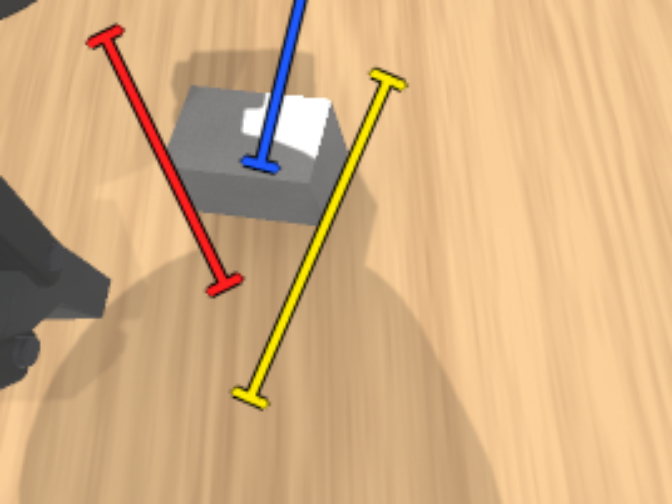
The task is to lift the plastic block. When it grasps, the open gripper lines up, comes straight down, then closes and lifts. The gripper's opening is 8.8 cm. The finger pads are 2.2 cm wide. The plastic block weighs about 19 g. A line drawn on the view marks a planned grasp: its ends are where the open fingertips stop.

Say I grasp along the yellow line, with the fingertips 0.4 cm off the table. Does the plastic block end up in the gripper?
Yes.
